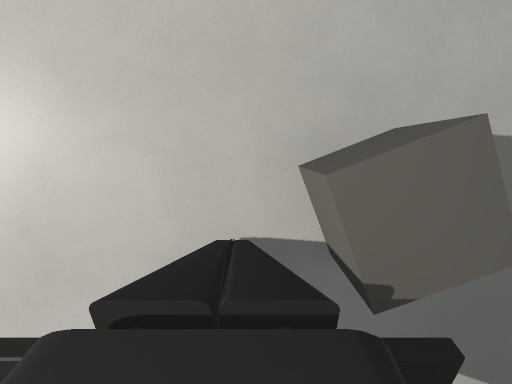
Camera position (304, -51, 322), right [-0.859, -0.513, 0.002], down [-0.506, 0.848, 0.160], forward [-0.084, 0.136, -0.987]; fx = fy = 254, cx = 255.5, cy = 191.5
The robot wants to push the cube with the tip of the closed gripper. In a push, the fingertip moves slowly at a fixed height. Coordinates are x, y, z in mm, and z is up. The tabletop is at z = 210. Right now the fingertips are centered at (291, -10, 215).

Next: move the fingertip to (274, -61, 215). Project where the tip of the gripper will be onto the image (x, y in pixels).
(328, 166)

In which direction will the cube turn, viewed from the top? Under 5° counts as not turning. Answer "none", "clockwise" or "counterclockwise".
clockwise

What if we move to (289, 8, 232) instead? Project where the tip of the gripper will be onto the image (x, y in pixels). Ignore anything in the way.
(209, 303)

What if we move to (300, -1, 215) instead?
(206, 254)
